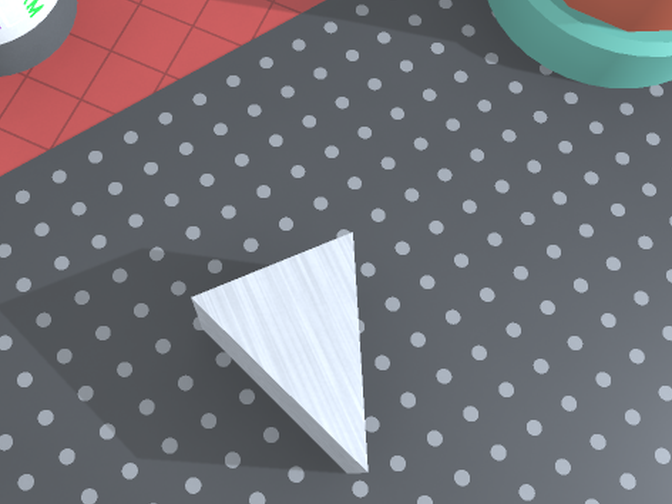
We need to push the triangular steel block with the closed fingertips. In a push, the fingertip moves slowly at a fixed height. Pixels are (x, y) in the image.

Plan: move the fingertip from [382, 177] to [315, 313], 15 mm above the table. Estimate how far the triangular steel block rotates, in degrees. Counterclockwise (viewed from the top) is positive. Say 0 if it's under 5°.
0
